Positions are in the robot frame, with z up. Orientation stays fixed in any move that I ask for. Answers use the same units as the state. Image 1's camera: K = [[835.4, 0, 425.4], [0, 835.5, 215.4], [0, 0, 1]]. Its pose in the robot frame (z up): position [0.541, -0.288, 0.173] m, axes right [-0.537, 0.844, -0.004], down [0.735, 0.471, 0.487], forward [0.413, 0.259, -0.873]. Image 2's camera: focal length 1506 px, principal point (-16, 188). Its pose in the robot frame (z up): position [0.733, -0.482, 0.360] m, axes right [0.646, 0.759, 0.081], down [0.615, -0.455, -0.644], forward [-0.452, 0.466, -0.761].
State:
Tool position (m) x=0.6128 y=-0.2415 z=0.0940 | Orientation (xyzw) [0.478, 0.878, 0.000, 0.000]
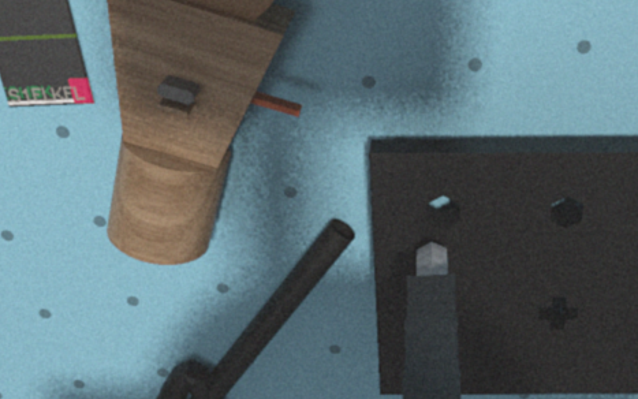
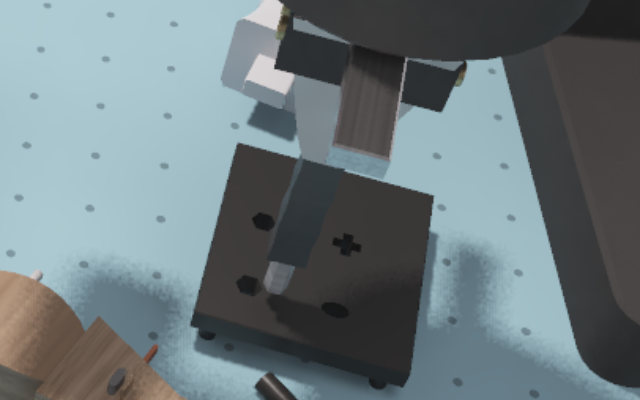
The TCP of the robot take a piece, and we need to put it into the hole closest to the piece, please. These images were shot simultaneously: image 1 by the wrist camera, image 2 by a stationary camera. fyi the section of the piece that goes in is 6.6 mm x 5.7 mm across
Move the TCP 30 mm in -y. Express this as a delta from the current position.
x=0.0000 y=-0.0300 z=0.0000

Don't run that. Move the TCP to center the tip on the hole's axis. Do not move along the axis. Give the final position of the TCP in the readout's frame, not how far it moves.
x=0.6063 y=-0.2431 z=0.0940
